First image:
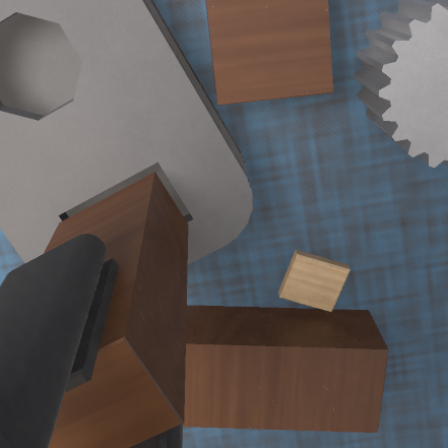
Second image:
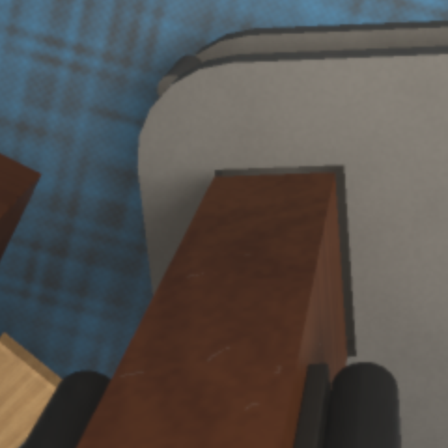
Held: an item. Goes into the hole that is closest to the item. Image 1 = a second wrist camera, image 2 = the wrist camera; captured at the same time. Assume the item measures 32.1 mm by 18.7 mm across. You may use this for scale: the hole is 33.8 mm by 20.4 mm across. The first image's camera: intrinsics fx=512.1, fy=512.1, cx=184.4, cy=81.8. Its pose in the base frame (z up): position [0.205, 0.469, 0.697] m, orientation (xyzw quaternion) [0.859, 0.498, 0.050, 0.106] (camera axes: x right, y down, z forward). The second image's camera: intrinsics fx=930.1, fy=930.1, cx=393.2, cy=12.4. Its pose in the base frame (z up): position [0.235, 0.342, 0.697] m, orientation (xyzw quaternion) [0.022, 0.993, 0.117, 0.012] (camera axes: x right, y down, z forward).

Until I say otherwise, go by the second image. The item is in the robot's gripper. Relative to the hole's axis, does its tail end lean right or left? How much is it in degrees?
0°

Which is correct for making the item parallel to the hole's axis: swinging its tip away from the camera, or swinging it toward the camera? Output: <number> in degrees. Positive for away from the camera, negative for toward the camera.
0

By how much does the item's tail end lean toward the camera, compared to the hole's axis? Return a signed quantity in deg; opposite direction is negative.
0

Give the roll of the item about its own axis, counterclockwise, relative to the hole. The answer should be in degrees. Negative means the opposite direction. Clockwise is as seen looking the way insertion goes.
0
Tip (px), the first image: x=123, y=223
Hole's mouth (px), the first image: x=125, y=217
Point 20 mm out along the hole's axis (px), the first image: x=115, y=256
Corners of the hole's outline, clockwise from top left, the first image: x=58, y=215, x=157, y=162, x=193, y=219, x=95, y=269
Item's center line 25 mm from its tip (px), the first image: x=109, y=275
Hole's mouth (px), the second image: x=287, y=265
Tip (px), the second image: x=282, y=268
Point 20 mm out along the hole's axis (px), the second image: x=268, y=336
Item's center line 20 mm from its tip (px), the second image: x=262, y=340
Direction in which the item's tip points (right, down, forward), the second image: [0.02, -0.23, 0.97]
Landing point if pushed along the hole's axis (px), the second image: x=284, y=261
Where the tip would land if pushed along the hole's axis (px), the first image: x=124, y=219
